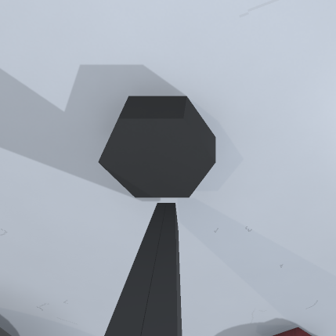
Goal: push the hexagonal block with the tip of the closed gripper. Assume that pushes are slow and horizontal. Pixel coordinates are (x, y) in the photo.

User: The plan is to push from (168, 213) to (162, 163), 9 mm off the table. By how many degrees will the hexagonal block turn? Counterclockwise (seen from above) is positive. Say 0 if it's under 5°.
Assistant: 0
